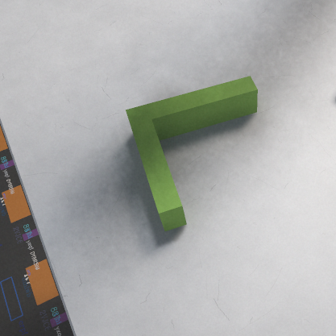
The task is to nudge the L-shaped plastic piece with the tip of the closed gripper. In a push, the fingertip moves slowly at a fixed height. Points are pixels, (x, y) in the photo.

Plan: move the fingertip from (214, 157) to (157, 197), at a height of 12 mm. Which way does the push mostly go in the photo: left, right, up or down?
left

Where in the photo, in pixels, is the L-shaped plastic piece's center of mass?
(179, 137)

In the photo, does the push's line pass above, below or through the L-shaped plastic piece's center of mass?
Below it

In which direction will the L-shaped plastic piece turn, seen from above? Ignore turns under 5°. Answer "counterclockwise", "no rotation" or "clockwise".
clockwise
